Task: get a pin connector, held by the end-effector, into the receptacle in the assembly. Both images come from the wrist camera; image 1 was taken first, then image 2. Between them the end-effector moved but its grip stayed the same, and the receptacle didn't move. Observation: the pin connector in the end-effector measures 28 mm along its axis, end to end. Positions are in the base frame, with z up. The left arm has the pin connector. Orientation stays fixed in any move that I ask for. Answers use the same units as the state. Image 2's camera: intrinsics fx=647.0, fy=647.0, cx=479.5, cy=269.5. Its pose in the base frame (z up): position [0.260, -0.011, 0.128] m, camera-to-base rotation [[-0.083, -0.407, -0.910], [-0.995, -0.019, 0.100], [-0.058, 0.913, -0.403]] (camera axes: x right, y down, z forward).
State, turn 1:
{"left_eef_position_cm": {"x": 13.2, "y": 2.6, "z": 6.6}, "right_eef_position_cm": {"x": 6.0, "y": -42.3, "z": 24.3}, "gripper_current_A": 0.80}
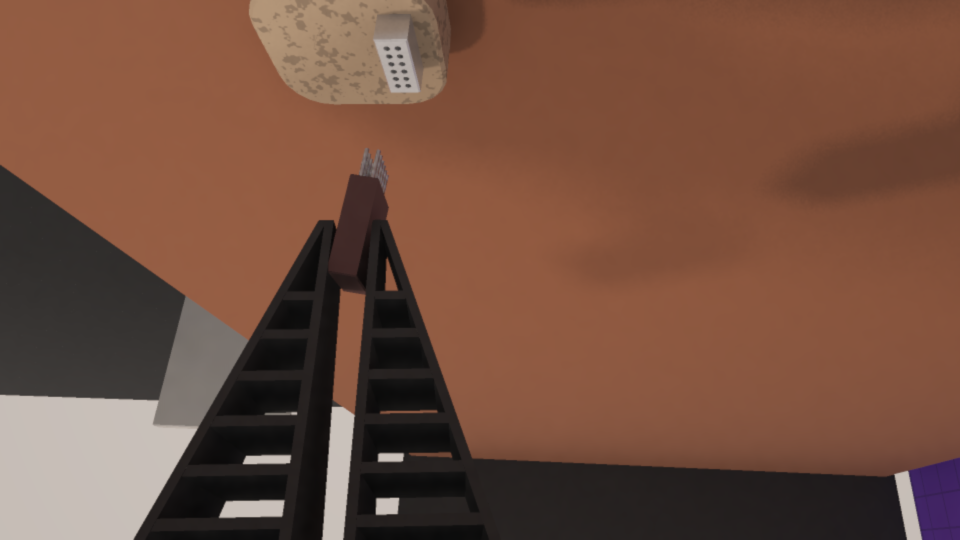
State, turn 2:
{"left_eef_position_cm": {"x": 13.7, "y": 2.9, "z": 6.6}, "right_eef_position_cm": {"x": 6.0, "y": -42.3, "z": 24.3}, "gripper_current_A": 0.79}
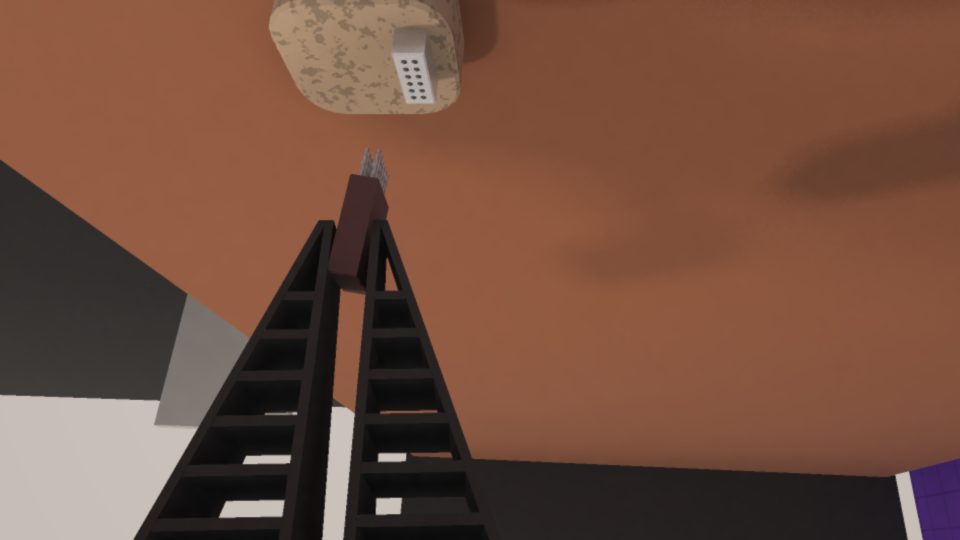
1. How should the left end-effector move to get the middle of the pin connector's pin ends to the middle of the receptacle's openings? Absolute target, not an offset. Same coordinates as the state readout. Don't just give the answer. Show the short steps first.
Now at {"x": 13.7, "y": 2.9, "z": 6.6}
Move by {"x": -0.2, "y": -0.5, "z": -2.5}
x: 13.7 - 0.2 = 13.5
y: 2.9 - 0.5 = 2.4
z: 6.6 - 2.5 = 4.1
Final answer: {"x": 13.5, "y": 2.4, "z": 4.1}
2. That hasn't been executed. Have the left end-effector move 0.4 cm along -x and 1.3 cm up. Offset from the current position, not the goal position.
{"x": -0.4, "y": 0.0, "z": 1.3}
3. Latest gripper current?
0.79 A
